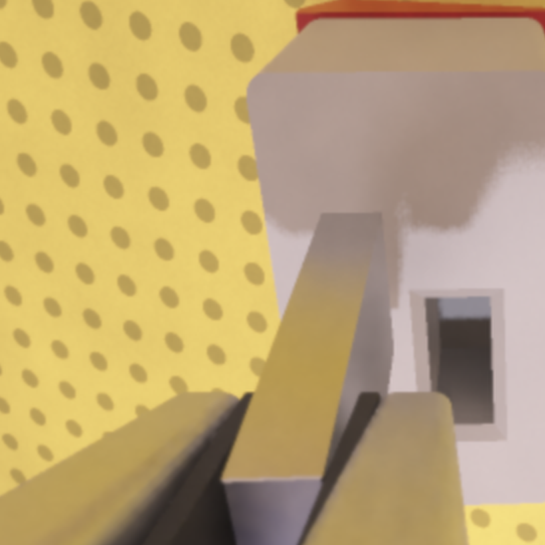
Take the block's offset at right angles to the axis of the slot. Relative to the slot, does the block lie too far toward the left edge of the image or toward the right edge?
It lies too far toward the left edge.
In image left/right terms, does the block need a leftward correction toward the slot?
No
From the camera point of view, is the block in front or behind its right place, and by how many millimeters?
In front, 13.1 mm
